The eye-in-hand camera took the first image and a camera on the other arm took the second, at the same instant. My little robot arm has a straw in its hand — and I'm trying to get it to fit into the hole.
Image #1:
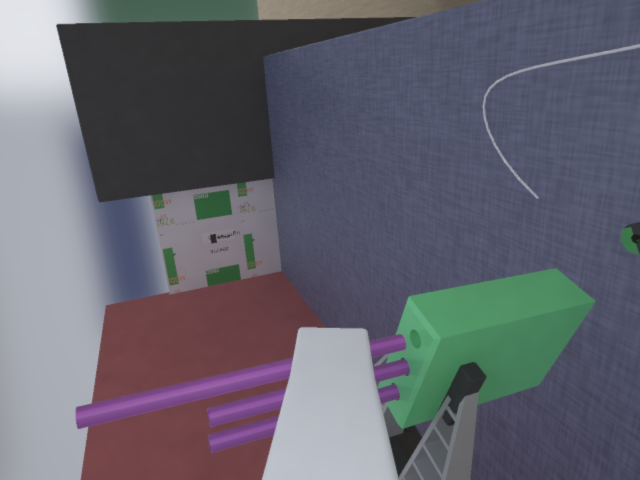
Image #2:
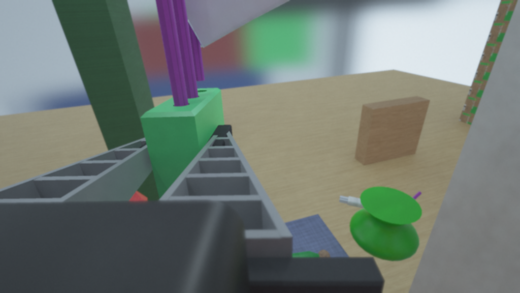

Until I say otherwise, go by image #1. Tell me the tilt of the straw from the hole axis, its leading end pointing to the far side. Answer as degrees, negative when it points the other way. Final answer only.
0
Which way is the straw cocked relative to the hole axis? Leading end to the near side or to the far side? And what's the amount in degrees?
0 degrees
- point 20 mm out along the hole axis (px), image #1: (367,350)
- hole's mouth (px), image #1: (415,338)
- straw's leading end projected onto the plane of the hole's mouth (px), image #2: (200,91)
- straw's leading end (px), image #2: (199,80)
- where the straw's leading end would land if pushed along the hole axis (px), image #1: (415,338)
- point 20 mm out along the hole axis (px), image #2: (195,52)
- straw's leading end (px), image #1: (401,342)
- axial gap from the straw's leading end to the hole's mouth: 5.9 mm
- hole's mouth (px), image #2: (200,91)
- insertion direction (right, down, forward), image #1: [0.92, -0.11, 0.37]
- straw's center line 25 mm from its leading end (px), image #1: (339,356)
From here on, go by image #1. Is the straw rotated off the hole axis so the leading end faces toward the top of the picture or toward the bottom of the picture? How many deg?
0 degrees
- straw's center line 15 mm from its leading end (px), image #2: (195,51)
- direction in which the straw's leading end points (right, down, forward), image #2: [0.04, 0.92, 0.38]
